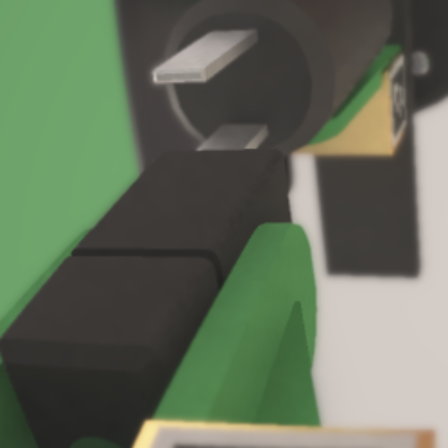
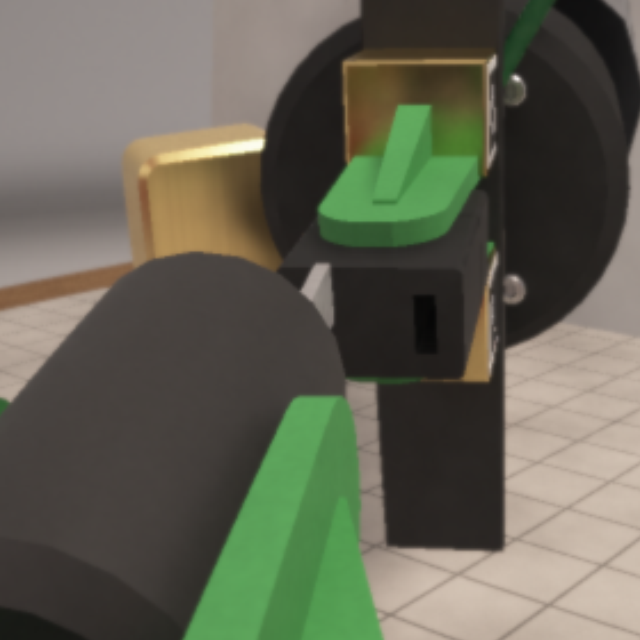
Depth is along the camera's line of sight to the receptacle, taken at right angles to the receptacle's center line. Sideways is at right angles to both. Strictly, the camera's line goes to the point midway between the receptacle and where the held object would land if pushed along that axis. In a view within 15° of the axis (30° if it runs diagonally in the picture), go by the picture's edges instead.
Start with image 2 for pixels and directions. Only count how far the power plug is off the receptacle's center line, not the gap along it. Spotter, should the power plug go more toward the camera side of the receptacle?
No

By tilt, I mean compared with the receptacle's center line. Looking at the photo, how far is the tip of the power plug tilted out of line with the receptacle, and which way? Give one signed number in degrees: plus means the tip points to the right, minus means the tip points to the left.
-3°

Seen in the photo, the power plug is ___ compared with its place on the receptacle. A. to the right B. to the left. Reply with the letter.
B
